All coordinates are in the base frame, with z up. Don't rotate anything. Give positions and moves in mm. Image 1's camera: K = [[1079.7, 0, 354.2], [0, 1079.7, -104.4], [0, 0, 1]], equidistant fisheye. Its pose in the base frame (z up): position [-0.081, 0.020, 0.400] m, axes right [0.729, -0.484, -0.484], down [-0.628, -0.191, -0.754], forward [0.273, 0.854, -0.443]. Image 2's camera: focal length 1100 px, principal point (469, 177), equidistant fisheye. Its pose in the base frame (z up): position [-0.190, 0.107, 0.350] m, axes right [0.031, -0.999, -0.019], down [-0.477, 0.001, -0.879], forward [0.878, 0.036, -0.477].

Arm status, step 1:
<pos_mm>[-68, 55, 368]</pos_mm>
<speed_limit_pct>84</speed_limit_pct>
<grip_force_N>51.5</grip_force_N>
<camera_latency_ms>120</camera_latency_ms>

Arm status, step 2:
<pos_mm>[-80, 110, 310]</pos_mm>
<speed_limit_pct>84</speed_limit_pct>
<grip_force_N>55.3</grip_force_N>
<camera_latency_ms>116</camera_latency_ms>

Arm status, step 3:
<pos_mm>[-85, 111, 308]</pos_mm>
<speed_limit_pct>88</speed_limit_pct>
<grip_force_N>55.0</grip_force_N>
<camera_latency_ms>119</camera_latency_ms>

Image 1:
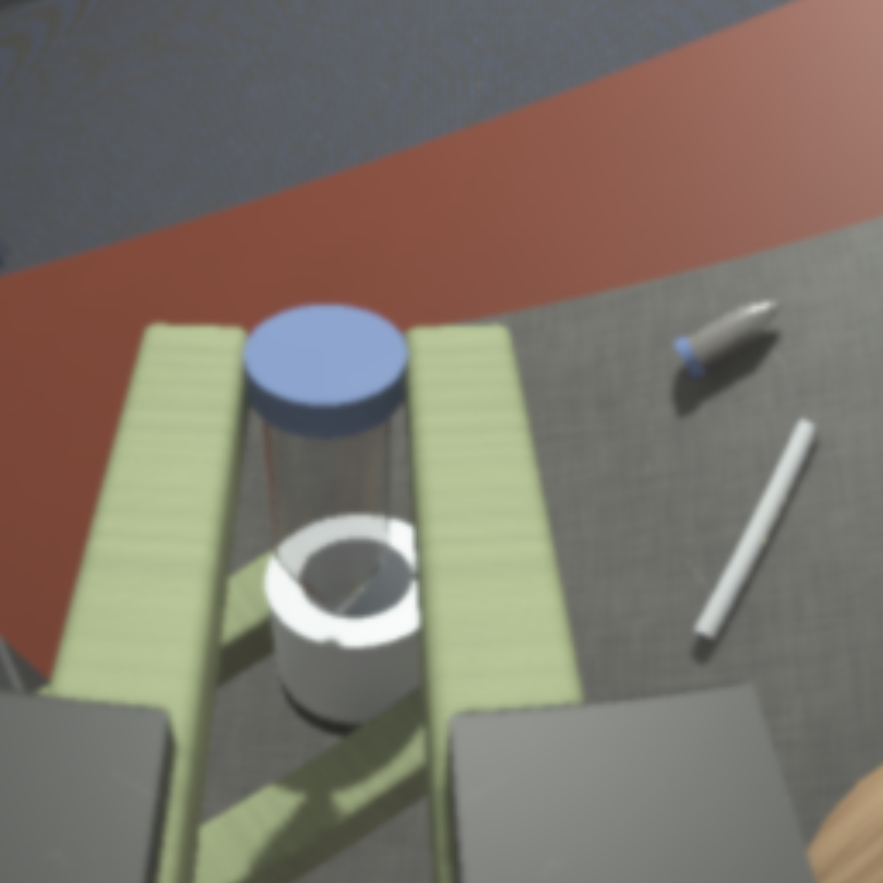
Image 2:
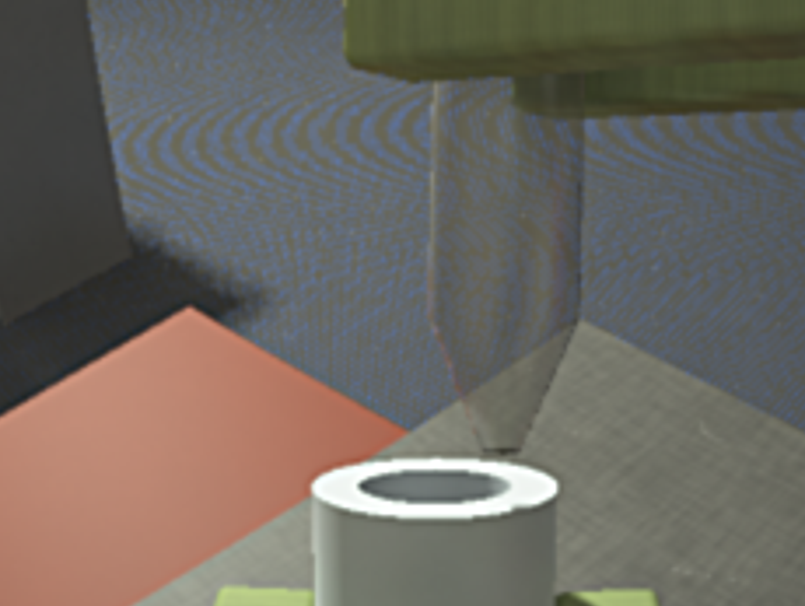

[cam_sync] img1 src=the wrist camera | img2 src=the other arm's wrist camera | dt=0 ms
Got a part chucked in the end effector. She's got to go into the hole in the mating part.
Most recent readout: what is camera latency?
119 ms
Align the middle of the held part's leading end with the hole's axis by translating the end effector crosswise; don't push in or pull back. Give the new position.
[-79, 118, 304]
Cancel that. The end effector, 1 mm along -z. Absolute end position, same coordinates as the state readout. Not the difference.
[-85, 111, 307]
